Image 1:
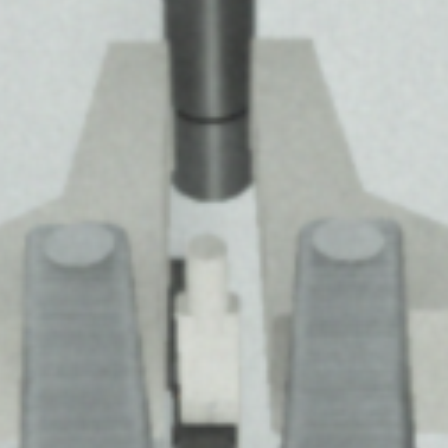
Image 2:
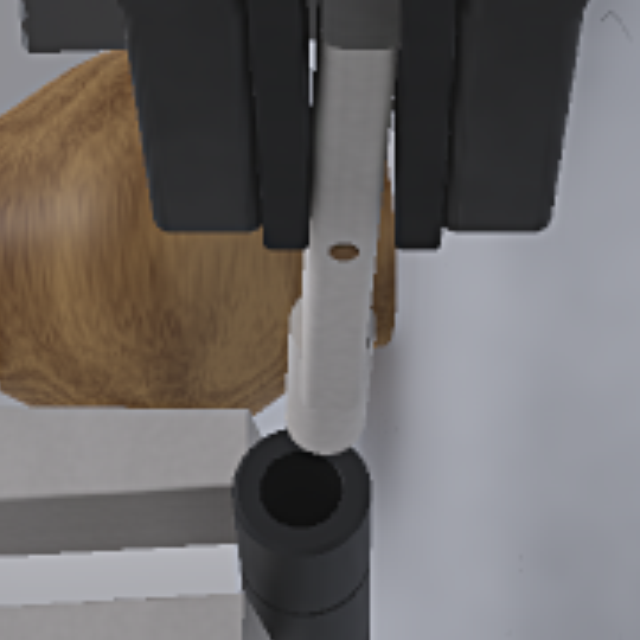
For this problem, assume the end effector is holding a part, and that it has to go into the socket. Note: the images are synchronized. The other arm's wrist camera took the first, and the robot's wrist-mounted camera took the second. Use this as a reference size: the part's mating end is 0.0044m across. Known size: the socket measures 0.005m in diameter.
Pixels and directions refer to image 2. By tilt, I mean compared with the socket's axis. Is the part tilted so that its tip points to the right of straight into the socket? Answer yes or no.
no

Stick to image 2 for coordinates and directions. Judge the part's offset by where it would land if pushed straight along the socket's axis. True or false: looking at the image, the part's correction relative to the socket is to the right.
False

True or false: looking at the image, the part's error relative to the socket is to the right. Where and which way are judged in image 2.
True

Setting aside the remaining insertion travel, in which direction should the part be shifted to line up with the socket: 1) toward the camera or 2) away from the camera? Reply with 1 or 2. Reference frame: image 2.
2
